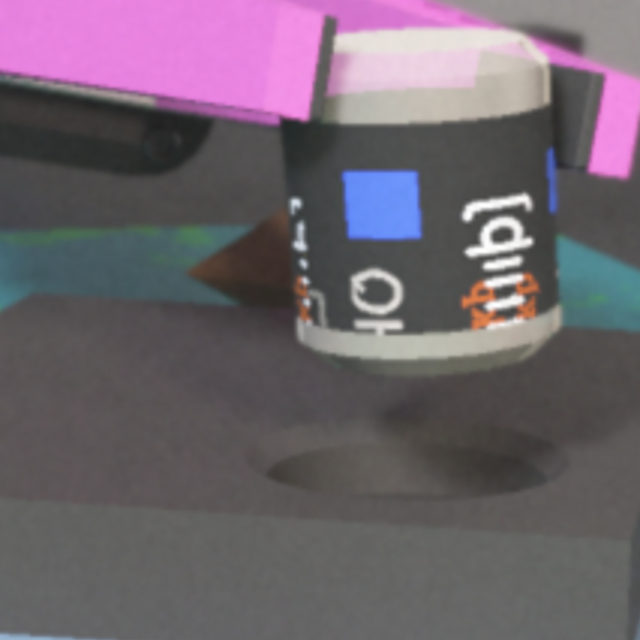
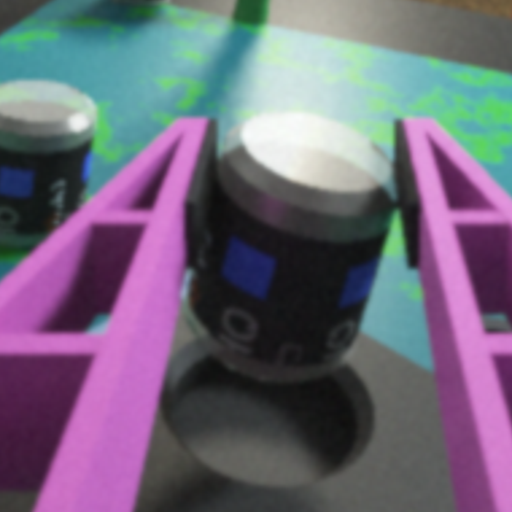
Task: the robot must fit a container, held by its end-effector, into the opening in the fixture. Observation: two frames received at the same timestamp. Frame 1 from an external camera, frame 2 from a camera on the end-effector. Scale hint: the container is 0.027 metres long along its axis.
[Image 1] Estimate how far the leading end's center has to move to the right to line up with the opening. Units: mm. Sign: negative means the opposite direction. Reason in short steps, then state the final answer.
Leading end at [431, 349], opening at [408, 456]
Gap along the axis ≈ 10.0 mm
Pushed straight in, it lands at [429, 456]
Its miss has a component of 21.6 px to the right
Scale that way ≈ 10.9 px/mm
Offset = 21.6 / 10.9 = 2.0 mm
=> -2.0
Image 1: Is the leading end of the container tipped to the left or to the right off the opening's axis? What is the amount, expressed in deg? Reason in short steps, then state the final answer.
Leading end at [431, 349]
20 mm back along its center line: [416, 125]
If it were straight, that would be at [434, 125]
The difference has a component of 17.7 px to the left
At about 11.42 px/mm, that's 17.7 / 11.42 = 1.5 mm
Its top leans asin(1.5 / 20) = 4° that way, so its leading end points to the right
=> 4° right
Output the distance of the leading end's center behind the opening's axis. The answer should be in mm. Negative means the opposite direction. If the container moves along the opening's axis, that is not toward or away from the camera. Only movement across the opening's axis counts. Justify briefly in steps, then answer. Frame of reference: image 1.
Image 1: leading end at [431, 349], opening at [408, 456]
Image 2: leading end at [266, 328], opening at [267, 397]
Let g be the gap along the axis, d the offset away from image 1's camera, and s the offset to the right in image 1
s ≈ 2.0 mm
In image 1 it looks 9.7 mm out along the axis: 0.97 g + 0.25 d = 9.7
In image 2 it looks 8.0 mm out along the axis: 0.78 g - 0.59 d + 0.22 s = 8.0
Solving: g = 9.9 mm, d = 0.3 mm
=> 0.3
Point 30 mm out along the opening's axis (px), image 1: [412, 124]
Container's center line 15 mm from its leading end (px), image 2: [293, 232]
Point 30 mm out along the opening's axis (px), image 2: [306, 200]
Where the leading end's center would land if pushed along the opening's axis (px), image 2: [254, 391]
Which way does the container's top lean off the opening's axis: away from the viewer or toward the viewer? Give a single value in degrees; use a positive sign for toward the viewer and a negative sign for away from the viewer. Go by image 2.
1
